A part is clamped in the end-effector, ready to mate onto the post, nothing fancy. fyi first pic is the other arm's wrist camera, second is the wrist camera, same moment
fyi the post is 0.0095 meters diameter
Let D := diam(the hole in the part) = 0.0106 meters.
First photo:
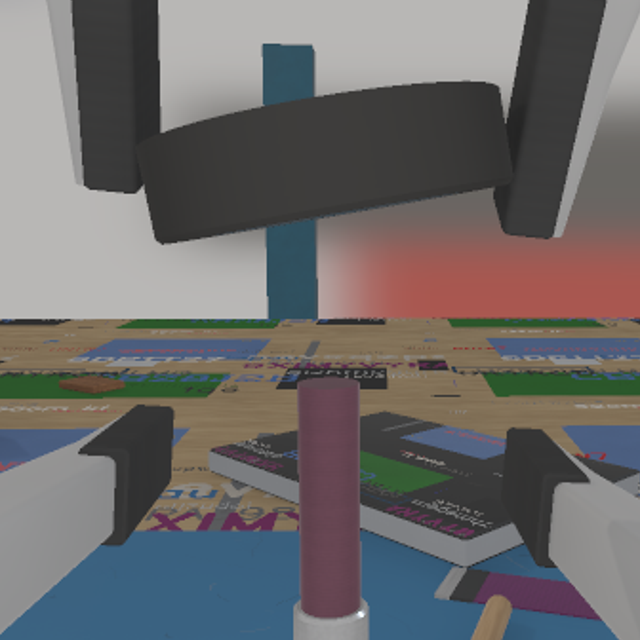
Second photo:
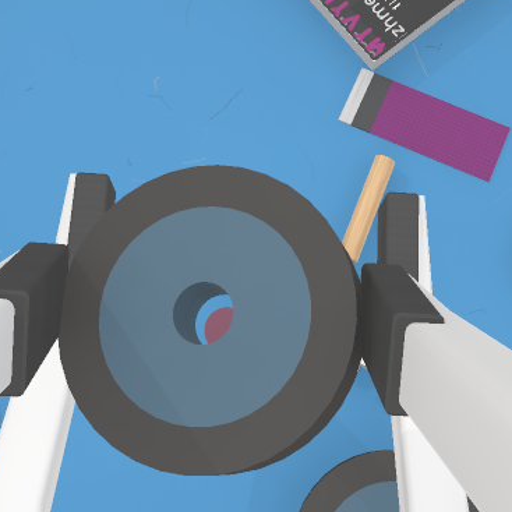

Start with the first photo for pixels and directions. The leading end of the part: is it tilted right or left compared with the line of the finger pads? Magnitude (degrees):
Right, 16 degrees

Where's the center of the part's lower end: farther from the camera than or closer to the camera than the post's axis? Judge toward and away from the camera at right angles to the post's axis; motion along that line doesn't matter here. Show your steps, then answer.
Leading end at (337,214), post at (328,382)
Gap along the axis ≈ 25.5 mm
Pushed straight on, it lands at (338,385)
Its miss has a component of 2.3 px closer to the camera
Scale that way ≈ 1.26 px/mm
Offset = 2.3 / 1.26 = 1.8 mm
=> Closer

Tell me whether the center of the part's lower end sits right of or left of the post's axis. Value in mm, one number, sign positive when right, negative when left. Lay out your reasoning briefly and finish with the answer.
Leading end at (337,214), post at (328,382)
Gap along the axis ≈ 25.5 mm
Pushed straight on, it lands at (338,385)
Its miss has a component of 10.6 px right
Scale that way ≈ 6.64 px/mm
Offset = 10.6 / 6.64 = 1.6 mm
=> +1.6

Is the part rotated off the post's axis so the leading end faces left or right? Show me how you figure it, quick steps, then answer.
Leading end at (337,214)
10 mm back along its center line: (324,145)
If it were straight, that would be at (336,144)
The difference has a component of 12.0 px left
At about 6.94 px/mm, that's 12.0 / 6.94 = 1.7 mm
Its back end leans asin(1.7 / 10) = 10° that way, so its leading end points right
=> Right
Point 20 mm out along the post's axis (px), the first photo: (327,251)
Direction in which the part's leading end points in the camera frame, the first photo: [0.17, 0.98, 0.14]
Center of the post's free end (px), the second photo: (226,329)
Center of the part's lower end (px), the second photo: (223,323)
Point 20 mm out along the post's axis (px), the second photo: (217,317)
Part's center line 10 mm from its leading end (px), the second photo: (208,315)
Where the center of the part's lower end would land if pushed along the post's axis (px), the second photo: (234,339)
